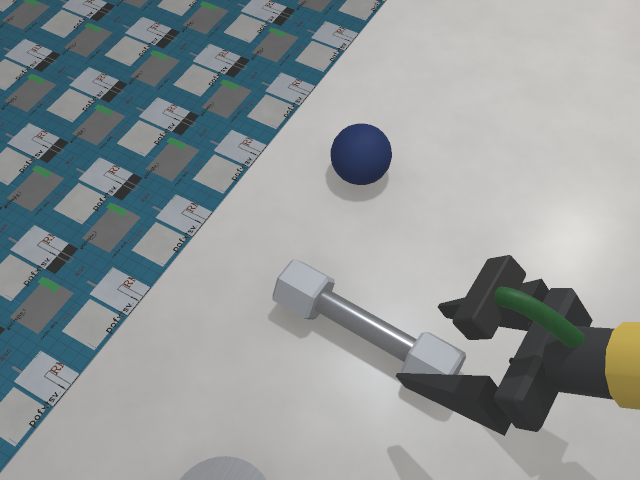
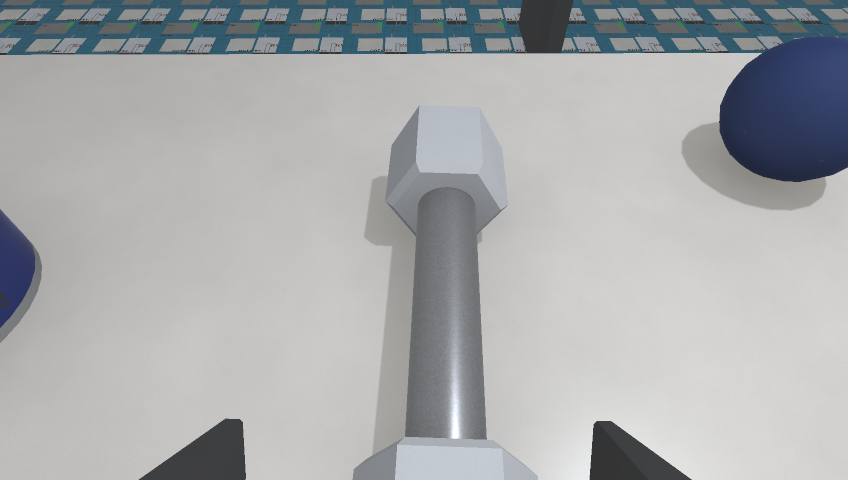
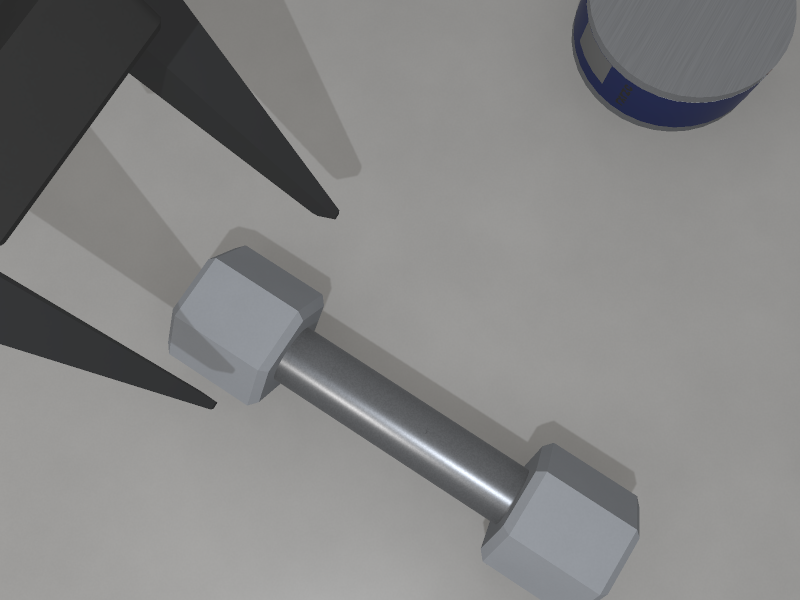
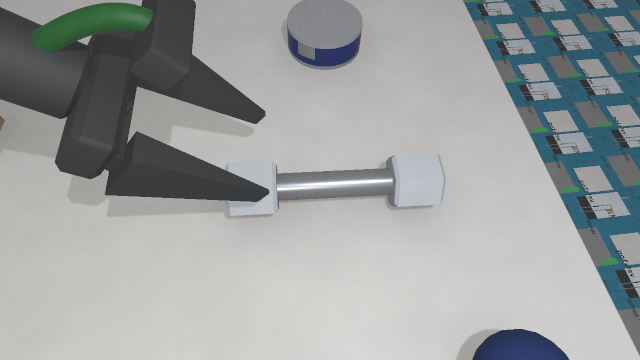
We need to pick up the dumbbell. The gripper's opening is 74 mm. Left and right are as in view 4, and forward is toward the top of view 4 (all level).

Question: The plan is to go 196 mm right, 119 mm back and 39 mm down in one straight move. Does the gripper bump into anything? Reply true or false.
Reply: true
